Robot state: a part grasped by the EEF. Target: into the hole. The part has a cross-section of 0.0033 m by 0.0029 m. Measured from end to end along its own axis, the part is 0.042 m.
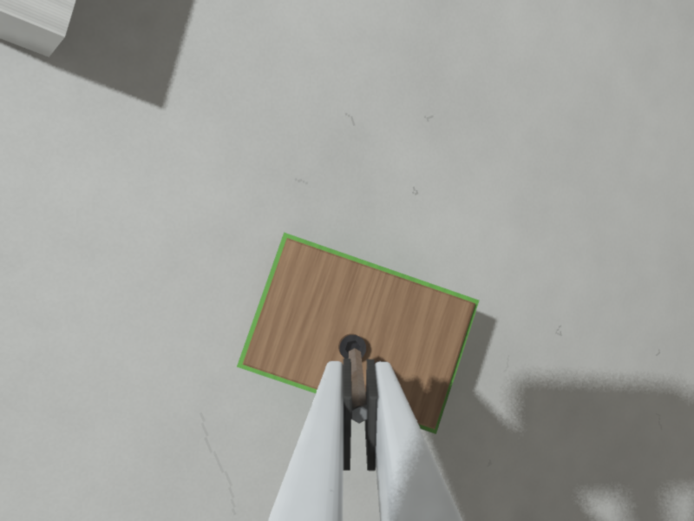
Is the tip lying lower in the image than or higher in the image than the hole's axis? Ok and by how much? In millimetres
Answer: Lower, 1 mm

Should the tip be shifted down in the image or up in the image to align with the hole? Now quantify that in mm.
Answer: Up, 1 mm

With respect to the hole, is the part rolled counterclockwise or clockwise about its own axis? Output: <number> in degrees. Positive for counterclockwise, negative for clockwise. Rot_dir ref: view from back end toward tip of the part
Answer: 18

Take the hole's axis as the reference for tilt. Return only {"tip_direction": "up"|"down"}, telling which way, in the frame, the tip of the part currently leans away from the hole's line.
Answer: {"tip_direction": "up"}

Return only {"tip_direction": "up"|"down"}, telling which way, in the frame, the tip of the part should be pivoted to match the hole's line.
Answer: {"tip_direction": "down"}
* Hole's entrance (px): (352, 348)
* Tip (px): (354, 354)
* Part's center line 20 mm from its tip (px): (356, 378)
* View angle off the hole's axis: 6°
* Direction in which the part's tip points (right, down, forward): [-0.01, -0.11, 0.99]
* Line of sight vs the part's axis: 14°

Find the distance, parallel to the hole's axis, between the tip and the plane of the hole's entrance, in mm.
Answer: Unclear when looking along the axis: probably 3 to 21 mm. A side view would help.
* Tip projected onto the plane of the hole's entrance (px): (350, 350)
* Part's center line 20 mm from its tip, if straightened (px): (362, 362)
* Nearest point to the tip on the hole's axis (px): (357, 351)
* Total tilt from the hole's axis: 11°
